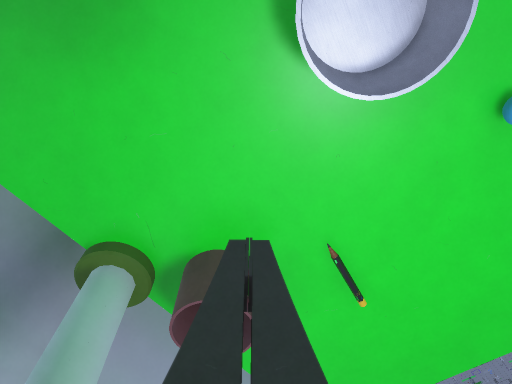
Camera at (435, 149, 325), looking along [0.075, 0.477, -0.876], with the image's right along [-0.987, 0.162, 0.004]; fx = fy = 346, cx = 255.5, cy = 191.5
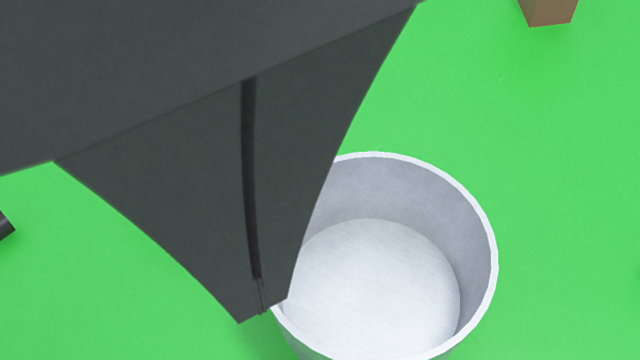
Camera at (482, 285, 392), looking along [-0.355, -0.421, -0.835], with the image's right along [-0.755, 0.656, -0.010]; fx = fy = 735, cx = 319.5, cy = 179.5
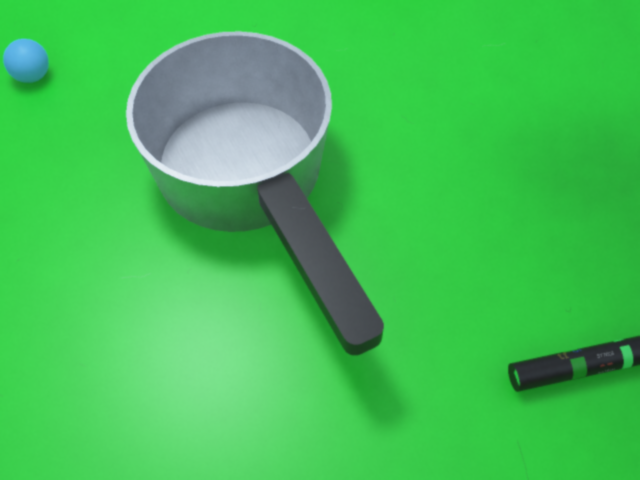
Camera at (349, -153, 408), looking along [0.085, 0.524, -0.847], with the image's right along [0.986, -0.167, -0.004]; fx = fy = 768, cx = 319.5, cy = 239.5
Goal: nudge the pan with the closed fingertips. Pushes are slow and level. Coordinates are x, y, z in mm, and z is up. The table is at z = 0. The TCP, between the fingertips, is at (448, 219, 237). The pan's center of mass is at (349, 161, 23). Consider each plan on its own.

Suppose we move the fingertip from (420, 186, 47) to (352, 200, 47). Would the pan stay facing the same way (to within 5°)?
No

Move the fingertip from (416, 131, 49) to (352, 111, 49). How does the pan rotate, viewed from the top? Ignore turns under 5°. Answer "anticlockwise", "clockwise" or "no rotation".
clockwise

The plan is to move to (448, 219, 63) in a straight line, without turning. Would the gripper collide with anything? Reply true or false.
false
